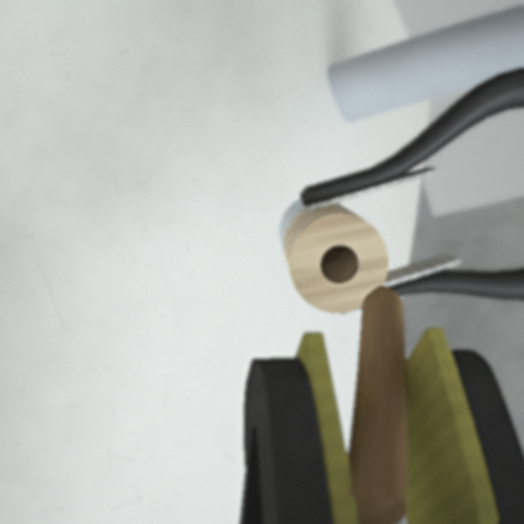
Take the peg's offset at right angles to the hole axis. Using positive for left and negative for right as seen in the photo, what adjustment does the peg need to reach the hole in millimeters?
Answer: +2.5 mm
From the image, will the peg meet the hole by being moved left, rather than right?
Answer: Yes
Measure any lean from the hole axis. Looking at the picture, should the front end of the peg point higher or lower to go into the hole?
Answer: lower
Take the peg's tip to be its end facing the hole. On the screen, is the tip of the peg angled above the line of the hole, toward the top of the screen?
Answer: Yes
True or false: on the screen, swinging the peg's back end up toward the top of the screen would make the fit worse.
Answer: False
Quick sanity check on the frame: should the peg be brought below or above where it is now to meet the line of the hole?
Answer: Below
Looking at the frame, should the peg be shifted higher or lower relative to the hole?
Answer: Lower
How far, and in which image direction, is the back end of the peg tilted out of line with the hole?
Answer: 11° to the left
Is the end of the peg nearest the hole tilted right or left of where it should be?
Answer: right
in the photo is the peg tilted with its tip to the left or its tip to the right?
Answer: right
